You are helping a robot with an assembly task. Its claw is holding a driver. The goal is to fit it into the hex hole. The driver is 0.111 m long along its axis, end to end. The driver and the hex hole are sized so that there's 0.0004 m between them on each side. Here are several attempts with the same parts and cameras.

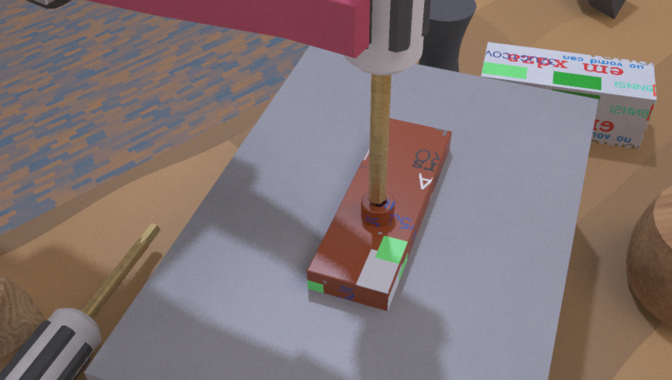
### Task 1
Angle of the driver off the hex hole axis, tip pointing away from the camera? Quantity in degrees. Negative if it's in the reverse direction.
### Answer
0
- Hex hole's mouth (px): x=378, y=200
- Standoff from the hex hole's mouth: 2.1 mm

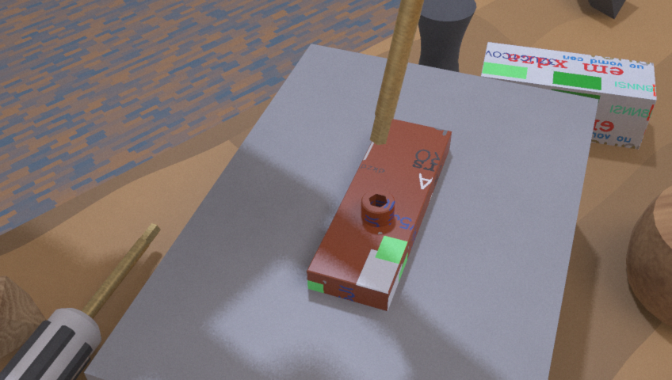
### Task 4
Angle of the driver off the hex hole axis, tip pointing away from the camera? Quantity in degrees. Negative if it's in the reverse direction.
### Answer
1
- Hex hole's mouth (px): x=378, y=200
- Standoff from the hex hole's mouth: 29.9 mm

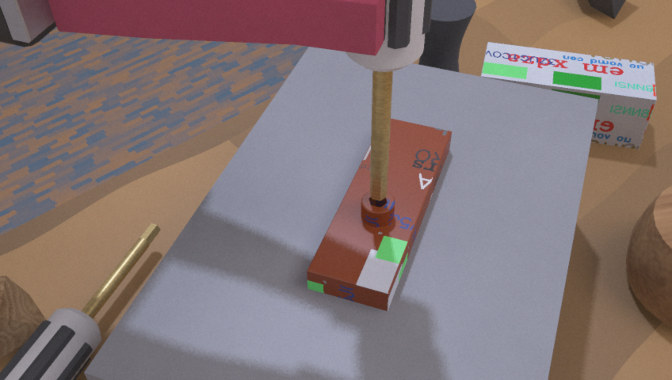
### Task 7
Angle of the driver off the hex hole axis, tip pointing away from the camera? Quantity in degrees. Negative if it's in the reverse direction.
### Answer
0
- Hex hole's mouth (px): x=378, y=200
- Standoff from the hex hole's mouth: 2.4 mm

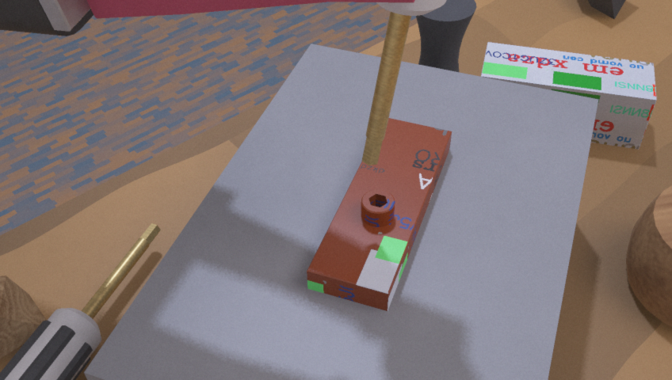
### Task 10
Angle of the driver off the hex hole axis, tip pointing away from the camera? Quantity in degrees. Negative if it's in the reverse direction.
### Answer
-3
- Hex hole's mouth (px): x=378, y=200
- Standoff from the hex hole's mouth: 19.2 mm

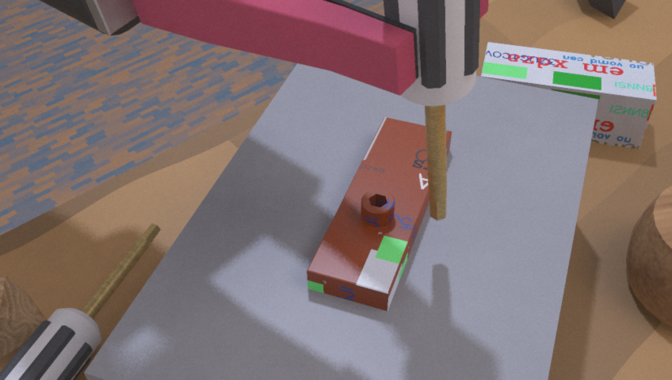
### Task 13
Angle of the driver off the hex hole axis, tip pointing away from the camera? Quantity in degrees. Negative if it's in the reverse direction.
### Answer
5
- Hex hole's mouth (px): x=378, y=200
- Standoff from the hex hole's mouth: 0.5 mm

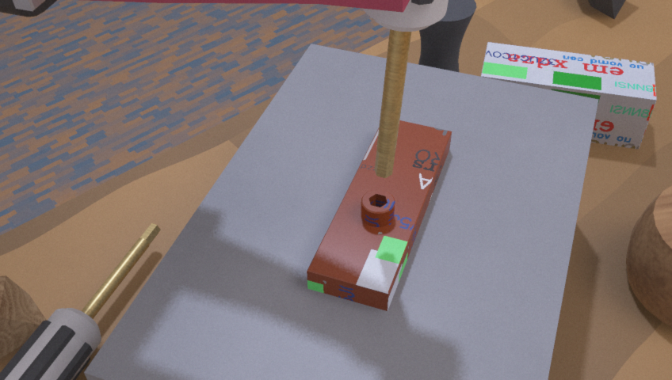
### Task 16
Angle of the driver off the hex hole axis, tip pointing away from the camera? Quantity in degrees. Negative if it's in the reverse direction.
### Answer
-1
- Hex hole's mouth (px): x=378, y=200
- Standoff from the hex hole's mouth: 18.1 mm
